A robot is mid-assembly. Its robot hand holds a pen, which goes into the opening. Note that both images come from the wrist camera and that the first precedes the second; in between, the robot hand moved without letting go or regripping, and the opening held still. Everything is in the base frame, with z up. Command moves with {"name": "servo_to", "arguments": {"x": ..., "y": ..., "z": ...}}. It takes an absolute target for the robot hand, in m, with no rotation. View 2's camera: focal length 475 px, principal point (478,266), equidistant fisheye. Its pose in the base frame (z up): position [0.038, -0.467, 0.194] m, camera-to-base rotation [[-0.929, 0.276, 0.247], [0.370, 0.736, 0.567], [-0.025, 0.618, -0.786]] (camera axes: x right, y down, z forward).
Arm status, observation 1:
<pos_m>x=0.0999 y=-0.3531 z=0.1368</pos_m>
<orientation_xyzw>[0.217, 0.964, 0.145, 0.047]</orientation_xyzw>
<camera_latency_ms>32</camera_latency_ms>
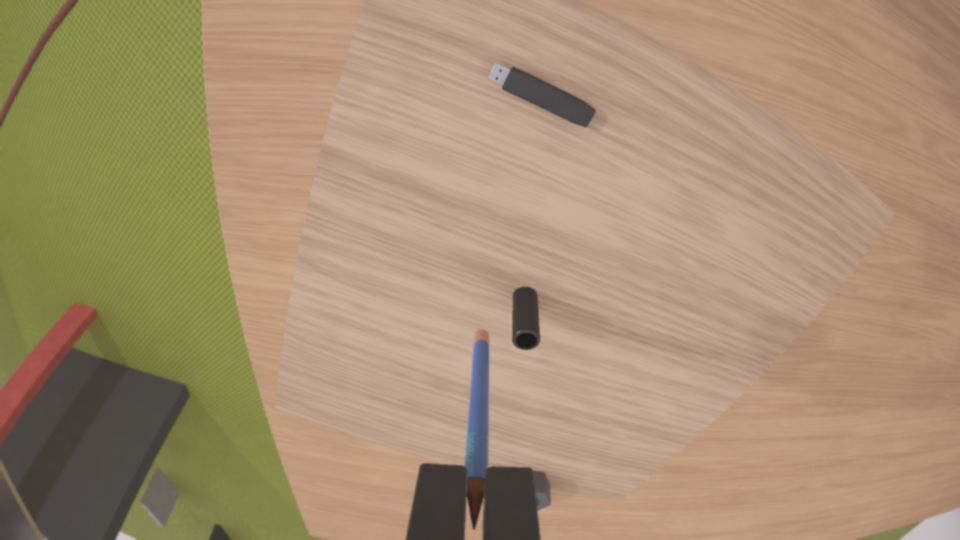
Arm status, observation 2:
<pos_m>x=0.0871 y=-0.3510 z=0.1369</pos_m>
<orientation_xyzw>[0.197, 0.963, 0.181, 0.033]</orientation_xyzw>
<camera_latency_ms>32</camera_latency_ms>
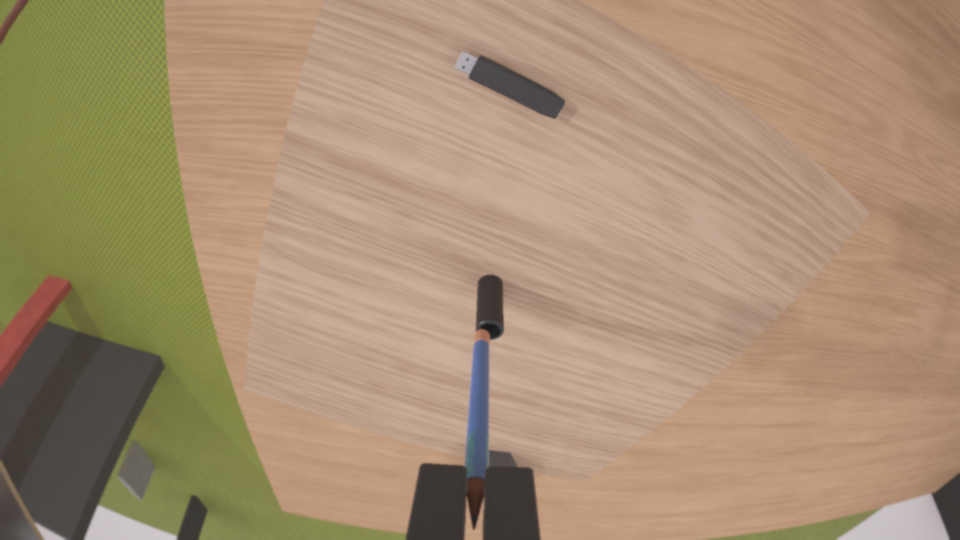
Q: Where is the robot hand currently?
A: x=0.0871 y=-0.3510 z=0.1369

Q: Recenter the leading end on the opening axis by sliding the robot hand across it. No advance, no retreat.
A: {"name": "servo_to", "arguments": {"x": 0.0843, "y": -0.3481, "z": 0.1369}}

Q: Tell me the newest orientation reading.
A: [0.197, 0.963, 0.181, 0.033]

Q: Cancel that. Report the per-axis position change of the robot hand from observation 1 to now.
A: x=-0.0128 y=0.0021 z=0.0001
